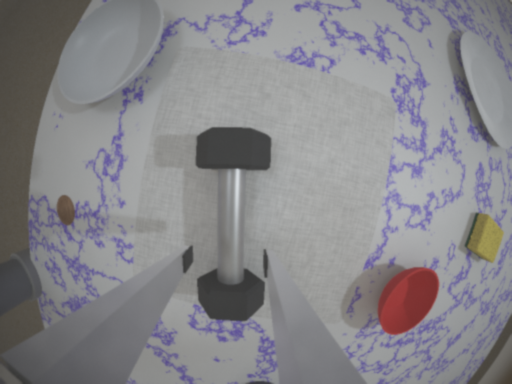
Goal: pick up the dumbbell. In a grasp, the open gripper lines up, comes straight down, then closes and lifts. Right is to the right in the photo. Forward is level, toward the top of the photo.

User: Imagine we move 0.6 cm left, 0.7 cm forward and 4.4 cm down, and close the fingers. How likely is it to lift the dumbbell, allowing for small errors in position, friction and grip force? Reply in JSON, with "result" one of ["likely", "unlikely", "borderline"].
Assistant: {"result": "unlikely"}

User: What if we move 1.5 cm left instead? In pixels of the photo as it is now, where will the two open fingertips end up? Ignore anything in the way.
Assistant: [172, 252] and [240, 257]

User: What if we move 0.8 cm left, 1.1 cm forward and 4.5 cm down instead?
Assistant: [197, 222] and [251, 224]

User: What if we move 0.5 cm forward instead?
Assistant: [192, 246] and [263, 249]
